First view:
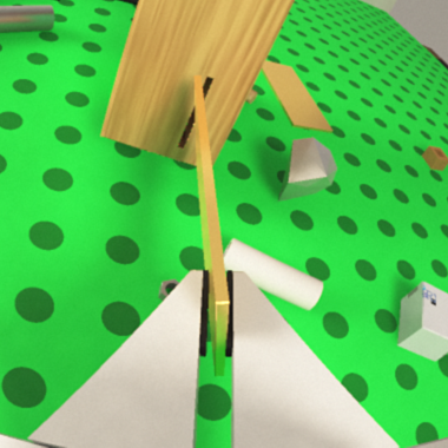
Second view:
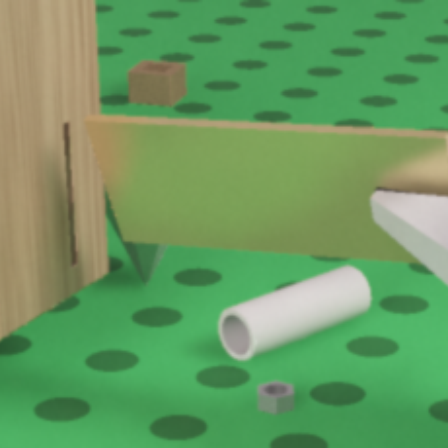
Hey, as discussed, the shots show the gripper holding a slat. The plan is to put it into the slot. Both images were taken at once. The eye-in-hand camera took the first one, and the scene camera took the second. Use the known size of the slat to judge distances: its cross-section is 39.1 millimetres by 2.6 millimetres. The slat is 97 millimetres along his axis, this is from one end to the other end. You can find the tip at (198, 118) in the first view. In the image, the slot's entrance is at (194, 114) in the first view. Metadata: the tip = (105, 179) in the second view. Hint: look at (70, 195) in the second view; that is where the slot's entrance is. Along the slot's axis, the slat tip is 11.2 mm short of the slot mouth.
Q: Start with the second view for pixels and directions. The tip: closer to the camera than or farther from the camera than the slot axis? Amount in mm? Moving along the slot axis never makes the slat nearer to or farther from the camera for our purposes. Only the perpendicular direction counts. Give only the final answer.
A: closer, 2.1 mm

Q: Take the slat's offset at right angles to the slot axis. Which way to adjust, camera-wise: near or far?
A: Far.

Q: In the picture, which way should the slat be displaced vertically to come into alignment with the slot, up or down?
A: Down

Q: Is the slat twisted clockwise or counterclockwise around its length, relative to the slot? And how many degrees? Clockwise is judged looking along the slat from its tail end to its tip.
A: counterclockwise, 20 degrees

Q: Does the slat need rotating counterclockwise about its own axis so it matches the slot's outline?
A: no

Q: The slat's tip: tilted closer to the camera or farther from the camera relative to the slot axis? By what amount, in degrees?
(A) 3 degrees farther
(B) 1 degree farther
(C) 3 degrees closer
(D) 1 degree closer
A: C

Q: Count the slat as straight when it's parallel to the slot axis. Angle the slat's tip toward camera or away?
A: away

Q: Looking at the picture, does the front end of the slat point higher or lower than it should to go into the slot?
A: lower

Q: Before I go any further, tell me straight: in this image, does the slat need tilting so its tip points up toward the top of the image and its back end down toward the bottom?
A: Yes
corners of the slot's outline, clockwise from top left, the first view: (207, 76), (213, 78), (183, 148), (177, 146)
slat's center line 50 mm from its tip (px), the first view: (206, 206)
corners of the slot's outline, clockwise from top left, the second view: (63, 124), (69, 121), (77, 263), (71, 267)
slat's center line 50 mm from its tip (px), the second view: (280, 190)
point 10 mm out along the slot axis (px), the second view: (102, 201)
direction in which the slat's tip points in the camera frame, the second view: [-0.92, -0.13, 0.37]
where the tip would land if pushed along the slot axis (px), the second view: (69, 173)
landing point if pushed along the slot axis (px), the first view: (199, 103)
